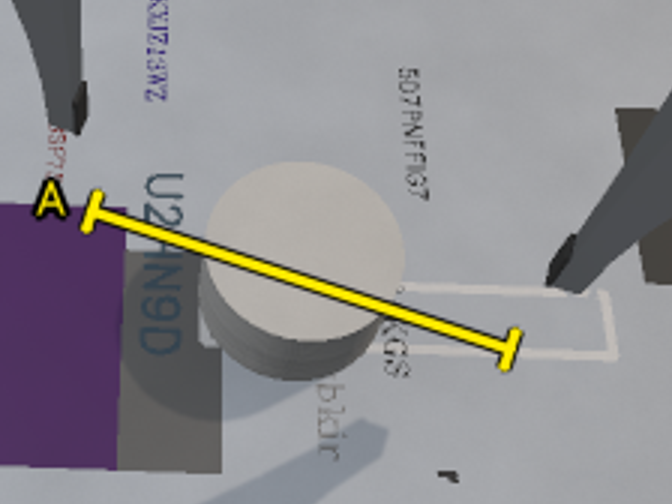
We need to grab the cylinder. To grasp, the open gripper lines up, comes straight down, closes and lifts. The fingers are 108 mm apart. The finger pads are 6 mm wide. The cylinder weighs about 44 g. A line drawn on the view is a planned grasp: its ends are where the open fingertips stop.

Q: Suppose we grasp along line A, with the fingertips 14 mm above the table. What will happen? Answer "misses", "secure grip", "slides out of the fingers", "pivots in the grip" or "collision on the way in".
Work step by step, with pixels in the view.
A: Open fingertips: [92, 211] and [510, 349]
Way in: clear.
The fingers overlap it by 13 mm from their tips.
Width at the pads: 47 mm
Once gripped, the pads press on it head-on.
Weight: about 44 g
Center of mass: [297, 271], 2 mm horizontally from the middle of where it's gripped
The pads can hold that.
Answer: secure grip
